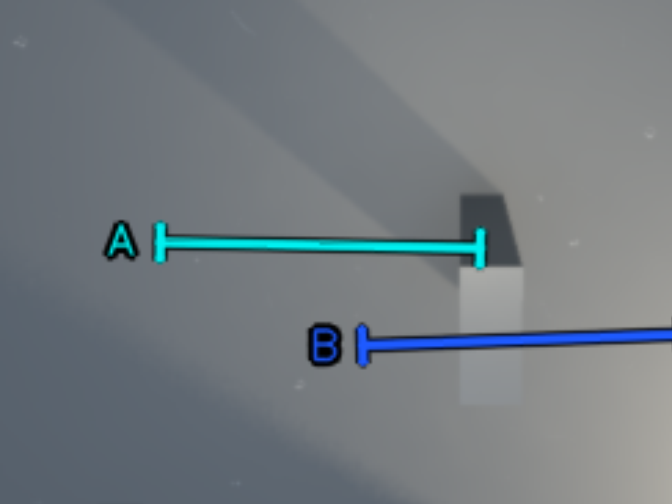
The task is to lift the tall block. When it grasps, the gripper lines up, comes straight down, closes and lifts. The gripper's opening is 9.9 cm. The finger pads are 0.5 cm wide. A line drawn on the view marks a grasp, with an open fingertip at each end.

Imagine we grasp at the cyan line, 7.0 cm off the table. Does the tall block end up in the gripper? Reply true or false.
false
